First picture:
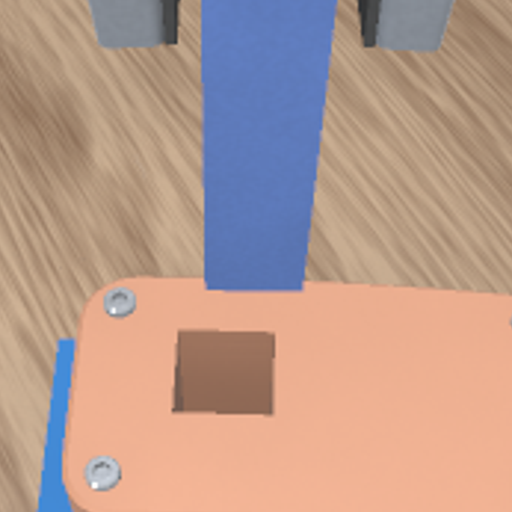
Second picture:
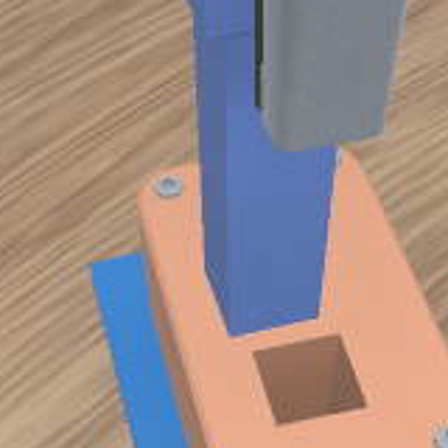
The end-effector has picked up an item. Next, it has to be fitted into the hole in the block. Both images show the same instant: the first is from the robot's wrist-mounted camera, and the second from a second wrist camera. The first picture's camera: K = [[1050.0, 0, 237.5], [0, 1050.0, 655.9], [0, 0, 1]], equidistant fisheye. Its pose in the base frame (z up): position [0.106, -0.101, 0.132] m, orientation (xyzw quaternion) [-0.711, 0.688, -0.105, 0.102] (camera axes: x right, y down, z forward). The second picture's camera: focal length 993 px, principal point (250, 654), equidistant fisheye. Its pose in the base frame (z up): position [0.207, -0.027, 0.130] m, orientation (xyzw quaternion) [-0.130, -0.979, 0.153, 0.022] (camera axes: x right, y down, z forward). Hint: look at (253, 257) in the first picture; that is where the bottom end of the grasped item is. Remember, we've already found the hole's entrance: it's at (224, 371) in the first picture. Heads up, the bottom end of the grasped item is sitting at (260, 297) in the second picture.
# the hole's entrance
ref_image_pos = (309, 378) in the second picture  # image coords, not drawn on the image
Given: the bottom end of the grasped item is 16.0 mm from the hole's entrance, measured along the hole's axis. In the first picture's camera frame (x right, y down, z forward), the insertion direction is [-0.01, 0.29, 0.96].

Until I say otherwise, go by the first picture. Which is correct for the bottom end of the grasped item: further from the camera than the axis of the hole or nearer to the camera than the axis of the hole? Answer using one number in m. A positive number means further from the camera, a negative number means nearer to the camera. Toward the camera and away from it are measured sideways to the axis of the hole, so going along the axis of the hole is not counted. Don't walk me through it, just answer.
+0.0061
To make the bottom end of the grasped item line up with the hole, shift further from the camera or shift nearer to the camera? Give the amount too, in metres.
Nearer, 0.0061 m
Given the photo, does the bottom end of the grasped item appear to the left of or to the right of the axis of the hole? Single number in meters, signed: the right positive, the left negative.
+0.0033
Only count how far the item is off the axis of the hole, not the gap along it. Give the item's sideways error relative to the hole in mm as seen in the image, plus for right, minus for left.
+3.3 mm
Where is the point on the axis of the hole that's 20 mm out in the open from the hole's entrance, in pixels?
(224, 276)
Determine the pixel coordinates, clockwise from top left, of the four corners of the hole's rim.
(177, 329), (274, 332), (273, 415), (172, 412)
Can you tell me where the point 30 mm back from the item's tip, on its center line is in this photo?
(262, 69)
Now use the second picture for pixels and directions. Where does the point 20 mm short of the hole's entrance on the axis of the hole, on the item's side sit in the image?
(318, 286)
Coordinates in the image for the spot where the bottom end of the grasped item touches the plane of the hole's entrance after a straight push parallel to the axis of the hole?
(259, 369)
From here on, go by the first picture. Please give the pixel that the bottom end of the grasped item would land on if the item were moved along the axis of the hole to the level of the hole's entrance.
(250, 332)
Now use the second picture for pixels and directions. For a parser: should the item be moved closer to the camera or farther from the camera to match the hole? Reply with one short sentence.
It should be moved closer to the camera.
